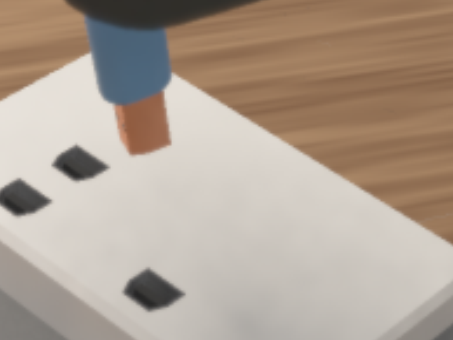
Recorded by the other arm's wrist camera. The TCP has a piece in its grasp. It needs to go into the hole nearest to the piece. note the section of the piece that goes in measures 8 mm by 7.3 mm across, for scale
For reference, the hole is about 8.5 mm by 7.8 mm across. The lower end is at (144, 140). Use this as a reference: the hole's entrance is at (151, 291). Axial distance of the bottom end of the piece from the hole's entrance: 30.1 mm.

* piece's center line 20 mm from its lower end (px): (128, 44)
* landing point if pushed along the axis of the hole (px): (119, 269)
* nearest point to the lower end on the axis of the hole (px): (179, 163)
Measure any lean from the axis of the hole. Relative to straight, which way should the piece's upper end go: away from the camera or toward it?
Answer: Its upper end should go away from the camera.
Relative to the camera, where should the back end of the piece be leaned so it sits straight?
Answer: Away from the camera
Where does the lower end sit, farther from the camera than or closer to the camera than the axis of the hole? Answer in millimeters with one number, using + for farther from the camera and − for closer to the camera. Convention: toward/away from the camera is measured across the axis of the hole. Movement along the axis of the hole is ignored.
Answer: 5
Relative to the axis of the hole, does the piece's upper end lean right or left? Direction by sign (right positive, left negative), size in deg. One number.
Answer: -16
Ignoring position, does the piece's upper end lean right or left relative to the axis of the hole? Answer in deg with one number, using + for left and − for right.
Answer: 16
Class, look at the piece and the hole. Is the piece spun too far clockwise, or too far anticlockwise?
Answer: clockwise
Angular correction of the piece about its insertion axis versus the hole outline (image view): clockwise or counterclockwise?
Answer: counterclockwise
